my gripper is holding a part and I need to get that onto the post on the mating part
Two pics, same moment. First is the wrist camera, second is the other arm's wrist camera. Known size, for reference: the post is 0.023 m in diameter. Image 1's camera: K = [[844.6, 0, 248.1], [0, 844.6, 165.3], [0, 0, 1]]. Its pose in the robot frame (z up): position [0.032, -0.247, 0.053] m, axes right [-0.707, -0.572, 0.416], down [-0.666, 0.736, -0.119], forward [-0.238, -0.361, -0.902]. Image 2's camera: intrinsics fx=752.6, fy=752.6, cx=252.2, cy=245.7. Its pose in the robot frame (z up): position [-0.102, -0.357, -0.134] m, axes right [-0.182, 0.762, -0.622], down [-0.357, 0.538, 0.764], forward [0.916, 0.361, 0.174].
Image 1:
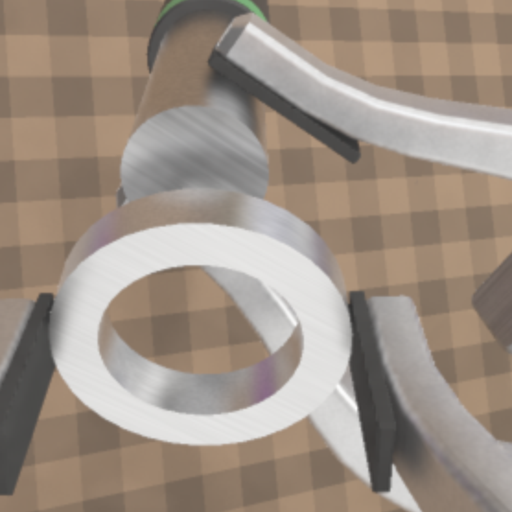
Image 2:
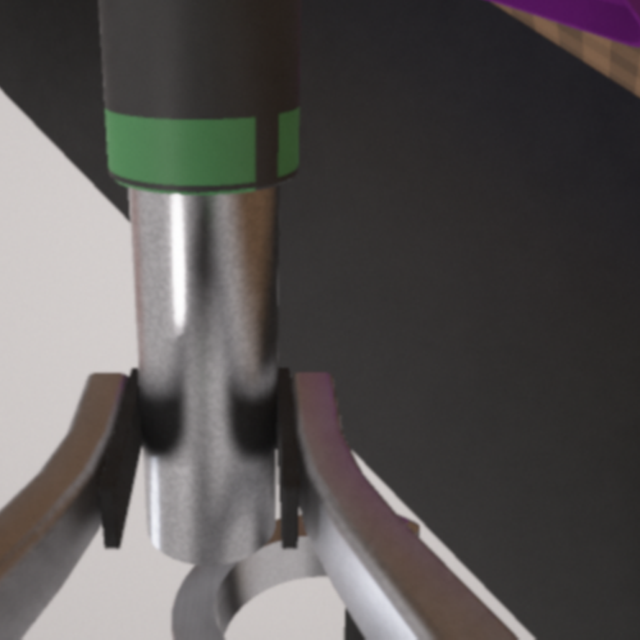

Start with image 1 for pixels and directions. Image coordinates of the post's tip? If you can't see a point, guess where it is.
(194, 175)
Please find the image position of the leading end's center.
(203, 305)
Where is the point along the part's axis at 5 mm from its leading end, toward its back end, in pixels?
(201, 327)
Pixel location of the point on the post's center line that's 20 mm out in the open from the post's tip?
(186, 237)
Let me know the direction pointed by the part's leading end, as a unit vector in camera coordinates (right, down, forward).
[0.00, -0.54, 0.84]
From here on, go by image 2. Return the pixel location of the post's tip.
(211, 519)
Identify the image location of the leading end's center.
(308, 594)
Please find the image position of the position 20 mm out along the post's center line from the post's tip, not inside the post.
(213, 609)
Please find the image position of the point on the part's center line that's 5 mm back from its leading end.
(311, 619)
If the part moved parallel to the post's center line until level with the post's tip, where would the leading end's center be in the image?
(308, 571)
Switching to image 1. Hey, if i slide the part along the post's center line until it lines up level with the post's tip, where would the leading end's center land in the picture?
(204, 290)
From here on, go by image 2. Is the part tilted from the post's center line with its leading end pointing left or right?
Left
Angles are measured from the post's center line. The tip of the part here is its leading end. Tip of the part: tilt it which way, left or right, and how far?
8° to the right
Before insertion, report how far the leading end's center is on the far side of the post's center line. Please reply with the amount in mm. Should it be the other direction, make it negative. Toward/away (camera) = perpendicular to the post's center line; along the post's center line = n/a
-12.5
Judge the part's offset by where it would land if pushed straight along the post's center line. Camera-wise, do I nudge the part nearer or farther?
farther
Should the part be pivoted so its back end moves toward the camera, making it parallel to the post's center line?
No
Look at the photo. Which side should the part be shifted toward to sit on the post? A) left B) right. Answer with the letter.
A
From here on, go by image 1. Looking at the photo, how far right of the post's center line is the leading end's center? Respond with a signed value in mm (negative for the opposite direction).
3.5
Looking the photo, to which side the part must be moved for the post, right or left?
Left
